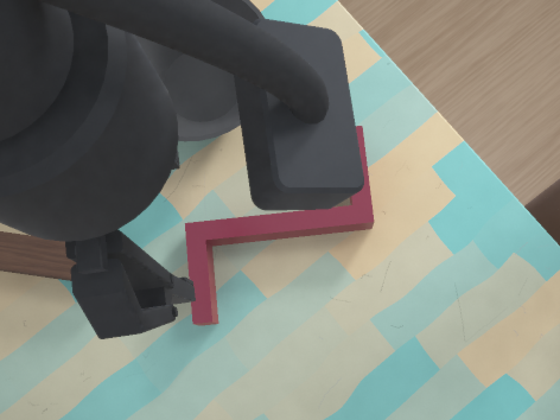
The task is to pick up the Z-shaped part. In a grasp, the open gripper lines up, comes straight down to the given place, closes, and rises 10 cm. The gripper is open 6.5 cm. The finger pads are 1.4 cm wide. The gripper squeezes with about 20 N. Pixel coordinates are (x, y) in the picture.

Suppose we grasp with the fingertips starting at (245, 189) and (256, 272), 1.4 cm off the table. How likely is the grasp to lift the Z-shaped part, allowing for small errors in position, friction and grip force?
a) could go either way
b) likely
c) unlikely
b
